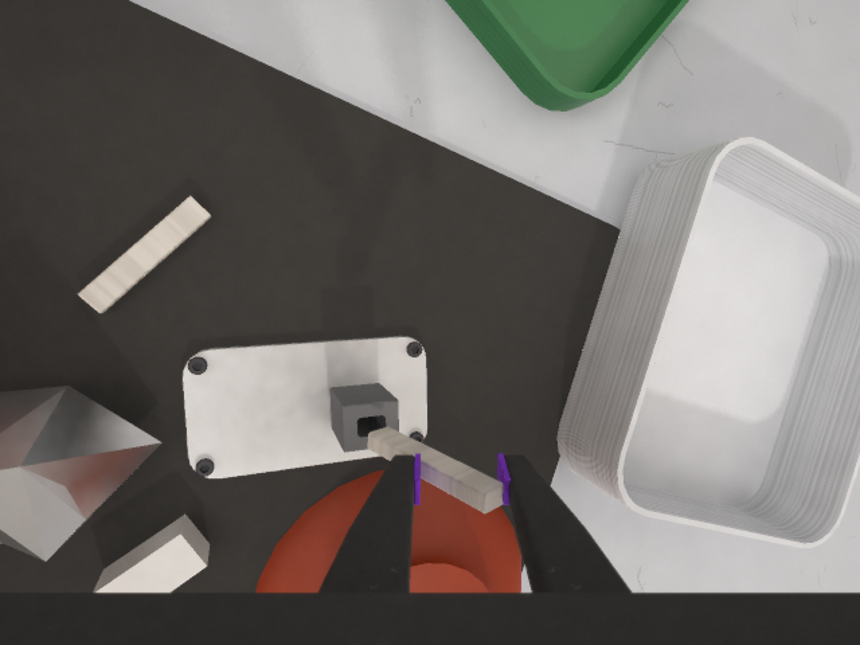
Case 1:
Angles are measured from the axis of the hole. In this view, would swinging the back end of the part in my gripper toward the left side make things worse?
No
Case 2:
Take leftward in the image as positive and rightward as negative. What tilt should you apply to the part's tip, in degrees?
-26°
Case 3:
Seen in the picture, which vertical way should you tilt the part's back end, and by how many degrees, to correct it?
Up, 6°
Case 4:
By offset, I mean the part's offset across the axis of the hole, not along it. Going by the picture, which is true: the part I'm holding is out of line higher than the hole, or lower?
lower
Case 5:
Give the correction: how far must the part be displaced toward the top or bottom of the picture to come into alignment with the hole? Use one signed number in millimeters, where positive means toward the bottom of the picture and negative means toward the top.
-1.0 mm
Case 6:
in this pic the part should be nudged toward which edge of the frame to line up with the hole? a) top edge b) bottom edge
a
